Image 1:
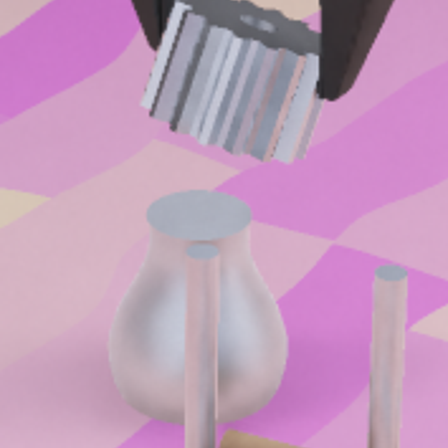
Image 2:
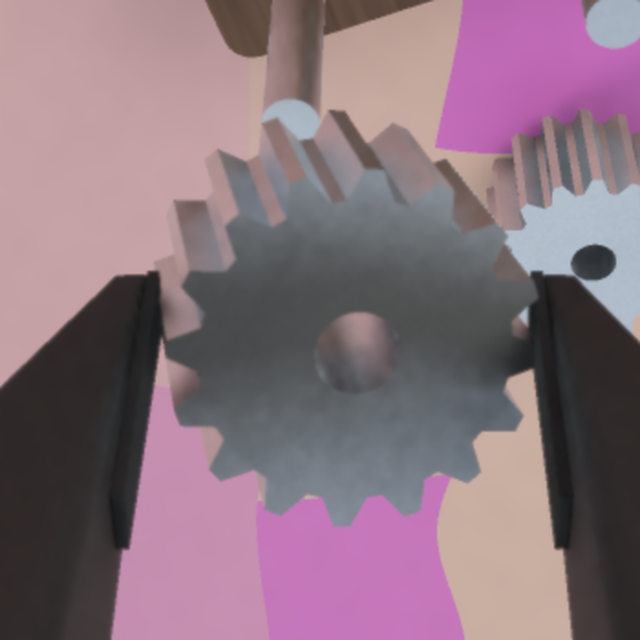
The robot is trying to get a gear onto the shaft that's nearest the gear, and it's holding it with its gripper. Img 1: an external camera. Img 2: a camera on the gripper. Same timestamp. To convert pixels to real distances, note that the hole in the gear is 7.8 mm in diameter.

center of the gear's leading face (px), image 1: [223, 127]
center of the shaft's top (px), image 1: [202, 251]
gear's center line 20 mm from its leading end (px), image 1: [255, 33]
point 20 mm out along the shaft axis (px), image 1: [203, 164]
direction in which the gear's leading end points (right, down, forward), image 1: [-0.33, 0.91, 0.26]
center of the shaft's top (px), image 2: [290, 124]
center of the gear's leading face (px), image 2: [322, 274]
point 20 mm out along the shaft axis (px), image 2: [284, 225]
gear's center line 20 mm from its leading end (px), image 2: [353, 344]
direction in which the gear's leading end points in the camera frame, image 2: [-0.16, -0.31, 0.94]
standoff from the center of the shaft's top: 29 mm
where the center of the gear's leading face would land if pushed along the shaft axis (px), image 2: [327, 121]
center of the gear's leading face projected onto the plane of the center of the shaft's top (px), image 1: [221, 256]

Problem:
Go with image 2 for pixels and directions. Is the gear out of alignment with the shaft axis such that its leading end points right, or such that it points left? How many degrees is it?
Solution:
left, 8°

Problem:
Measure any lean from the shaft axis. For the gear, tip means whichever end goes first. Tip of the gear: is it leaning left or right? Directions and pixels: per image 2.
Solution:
Left.

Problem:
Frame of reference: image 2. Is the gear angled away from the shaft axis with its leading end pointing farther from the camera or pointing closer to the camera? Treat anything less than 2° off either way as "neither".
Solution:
farther

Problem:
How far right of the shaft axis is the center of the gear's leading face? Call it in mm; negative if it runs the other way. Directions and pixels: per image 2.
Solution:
+4

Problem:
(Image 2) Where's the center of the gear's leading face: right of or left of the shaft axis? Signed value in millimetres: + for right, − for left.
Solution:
+4

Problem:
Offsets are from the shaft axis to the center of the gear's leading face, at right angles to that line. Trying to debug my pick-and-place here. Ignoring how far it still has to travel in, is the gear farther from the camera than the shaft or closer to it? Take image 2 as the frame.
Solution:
Closer
